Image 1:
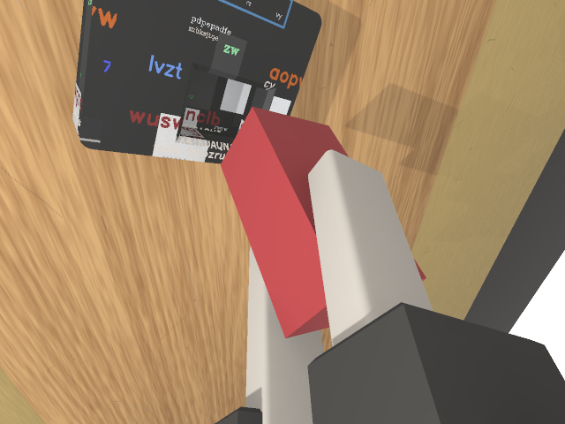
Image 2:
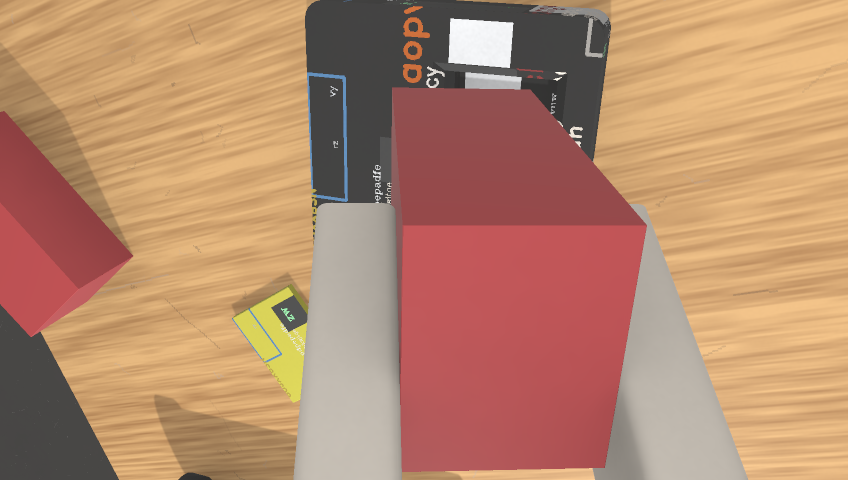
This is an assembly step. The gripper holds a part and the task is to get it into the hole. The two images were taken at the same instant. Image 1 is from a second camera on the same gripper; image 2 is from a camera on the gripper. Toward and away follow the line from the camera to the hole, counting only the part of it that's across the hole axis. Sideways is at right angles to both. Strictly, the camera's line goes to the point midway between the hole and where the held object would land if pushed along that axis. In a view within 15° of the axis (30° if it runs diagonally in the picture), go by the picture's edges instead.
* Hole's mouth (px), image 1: (227, 113)
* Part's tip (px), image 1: (275, 144)
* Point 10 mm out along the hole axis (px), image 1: (239, 123)
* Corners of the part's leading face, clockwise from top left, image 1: (252, 106), (328, 125), (292, 173), (220, 164)
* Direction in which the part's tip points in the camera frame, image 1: [-0.36, -0.79, 0.50]
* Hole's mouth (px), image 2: (492, 148)
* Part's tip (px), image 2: (457, 172)
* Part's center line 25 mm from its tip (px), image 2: (475, 232)
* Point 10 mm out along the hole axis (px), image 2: (481, 162)
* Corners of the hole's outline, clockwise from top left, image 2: (442, 72), (556, 82), (541, 222), (436, 207)
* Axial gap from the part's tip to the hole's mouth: 29 mm
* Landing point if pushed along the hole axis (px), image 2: (493, 132)
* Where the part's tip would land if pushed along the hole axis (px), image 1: (236, 115)
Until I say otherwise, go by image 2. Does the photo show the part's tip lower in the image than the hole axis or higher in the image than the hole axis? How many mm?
4 mm higher
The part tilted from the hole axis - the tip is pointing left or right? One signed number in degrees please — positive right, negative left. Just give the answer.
-21
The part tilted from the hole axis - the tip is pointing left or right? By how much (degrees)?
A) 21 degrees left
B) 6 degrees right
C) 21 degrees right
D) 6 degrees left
A
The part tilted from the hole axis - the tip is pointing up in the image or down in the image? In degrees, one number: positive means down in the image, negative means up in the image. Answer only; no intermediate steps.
-1
